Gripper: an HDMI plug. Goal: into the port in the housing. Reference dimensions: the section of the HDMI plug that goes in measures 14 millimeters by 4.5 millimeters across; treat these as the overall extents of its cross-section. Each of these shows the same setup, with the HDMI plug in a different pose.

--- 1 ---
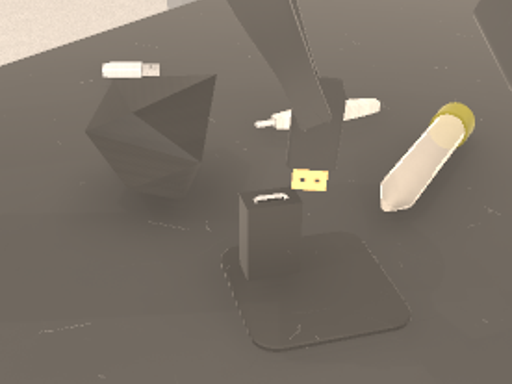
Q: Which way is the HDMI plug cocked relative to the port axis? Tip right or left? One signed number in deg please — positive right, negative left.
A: -5

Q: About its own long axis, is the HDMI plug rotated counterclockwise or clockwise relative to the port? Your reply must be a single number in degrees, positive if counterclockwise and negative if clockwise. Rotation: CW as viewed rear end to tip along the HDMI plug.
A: -11

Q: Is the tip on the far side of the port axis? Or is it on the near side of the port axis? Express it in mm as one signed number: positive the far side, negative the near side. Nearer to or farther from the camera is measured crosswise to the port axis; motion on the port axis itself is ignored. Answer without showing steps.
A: 5.6
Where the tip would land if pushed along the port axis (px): [307, 192]
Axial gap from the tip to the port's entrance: 1.8 mm

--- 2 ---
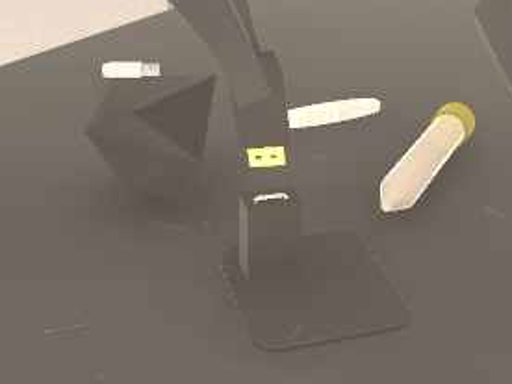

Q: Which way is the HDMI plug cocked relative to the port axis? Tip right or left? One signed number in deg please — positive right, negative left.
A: 7

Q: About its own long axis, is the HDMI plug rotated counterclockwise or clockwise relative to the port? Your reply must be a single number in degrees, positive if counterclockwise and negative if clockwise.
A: -19

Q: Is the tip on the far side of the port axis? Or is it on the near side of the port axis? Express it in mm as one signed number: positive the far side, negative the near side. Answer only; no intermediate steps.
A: 5.2
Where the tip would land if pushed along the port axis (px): [267, 191]
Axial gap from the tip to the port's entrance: 12.7 mm

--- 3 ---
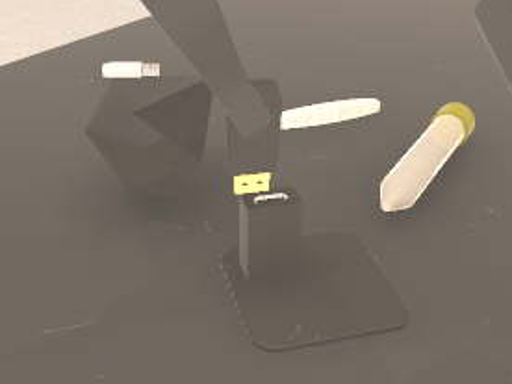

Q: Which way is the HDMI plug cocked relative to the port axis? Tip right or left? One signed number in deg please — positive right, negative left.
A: -3

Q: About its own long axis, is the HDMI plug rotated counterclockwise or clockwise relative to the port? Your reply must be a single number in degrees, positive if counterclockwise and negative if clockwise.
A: 3

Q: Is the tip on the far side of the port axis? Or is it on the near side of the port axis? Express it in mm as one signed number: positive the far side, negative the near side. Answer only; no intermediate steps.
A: -0.9
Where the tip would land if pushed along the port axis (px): [250, 198]
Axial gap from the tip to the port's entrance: 3.9 mm

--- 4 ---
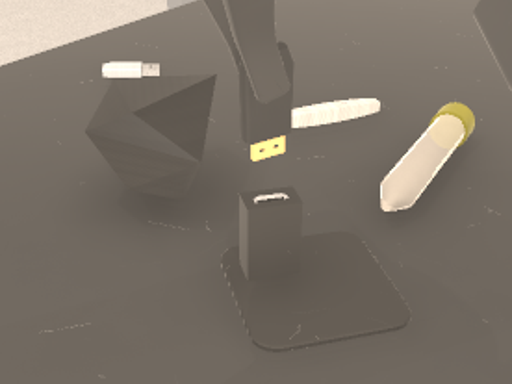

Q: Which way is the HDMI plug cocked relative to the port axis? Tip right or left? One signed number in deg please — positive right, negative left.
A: 1

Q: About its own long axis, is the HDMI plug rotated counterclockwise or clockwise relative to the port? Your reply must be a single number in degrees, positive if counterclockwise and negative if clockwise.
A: 12

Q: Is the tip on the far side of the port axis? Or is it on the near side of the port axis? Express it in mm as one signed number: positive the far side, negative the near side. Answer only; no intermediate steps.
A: 5.3
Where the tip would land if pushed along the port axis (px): [266, 191]
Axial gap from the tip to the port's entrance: 16.7 mm

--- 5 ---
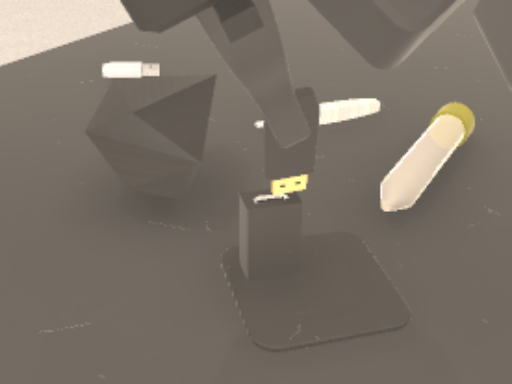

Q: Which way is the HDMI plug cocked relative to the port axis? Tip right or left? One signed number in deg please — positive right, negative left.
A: -1

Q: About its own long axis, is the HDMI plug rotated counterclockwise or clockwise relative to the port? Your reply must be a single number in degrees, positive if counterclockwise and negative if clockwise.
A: 2

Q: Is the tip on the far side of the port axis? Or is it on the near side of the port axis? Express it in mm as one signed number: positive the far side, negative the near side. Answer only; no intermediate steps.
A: 1.5
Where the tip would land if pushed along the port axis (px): [287, 196]
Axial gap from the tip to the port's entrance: 3.3 mm

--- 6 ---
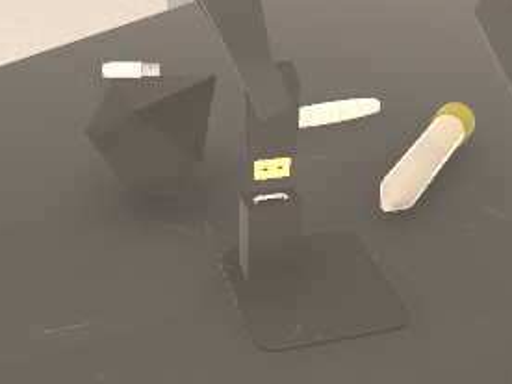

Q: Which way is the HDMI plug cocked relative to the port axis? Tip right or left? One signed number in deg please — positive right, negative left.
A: 0

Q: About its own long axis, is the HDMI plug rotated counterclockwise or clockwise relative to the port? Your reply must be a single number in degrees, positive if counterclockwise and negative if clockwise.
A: 0

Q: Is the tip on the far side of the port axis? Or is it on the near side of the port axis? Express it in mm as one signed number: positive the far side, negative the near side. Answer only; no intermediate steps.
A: 0.0
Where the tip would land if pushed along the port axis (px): [270, 197]
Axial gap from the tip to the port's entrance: 10.1 mm

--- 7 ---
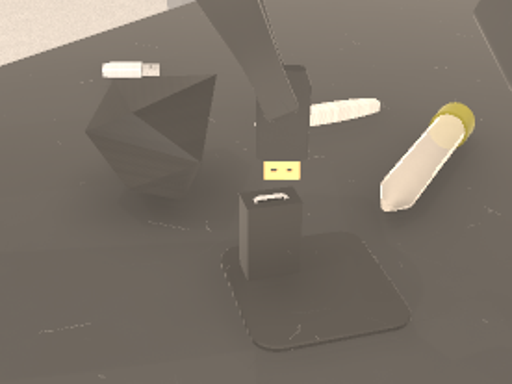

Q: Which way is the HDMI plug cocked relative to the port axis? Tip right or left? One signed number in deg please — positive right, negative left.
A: 0

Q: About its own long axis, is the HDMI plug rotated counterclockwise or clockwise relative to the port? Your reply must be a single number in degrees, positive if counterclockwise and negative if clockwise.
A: -15

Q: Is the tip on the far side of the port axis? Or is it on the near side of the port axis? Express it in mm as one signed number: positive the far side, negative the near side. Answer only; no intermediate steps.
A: 1.3
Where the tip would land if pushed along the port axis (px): [280, 196]
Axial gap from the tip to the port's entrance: 8.8 mm

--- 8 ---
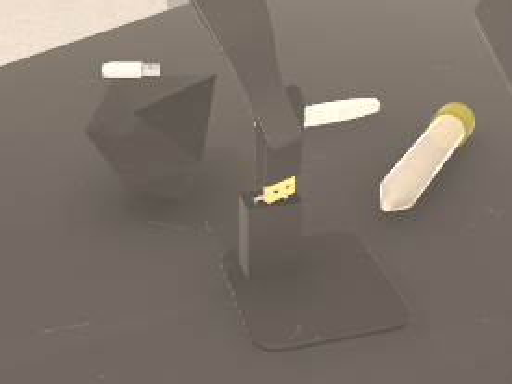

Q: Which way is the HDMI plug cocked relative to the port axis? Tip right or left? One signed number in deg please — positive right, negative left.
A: -1

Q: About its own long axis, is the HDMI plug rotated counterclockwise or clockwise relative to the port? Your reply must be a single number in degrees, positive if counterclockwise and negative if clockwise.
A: 24

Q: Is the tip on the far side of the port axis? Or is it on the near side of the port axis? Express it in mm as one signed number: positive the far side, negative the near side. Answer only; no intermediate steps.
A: 0.9
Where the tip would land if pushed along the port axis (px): [277, 196]
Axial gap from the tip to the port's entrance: 0.3 mm
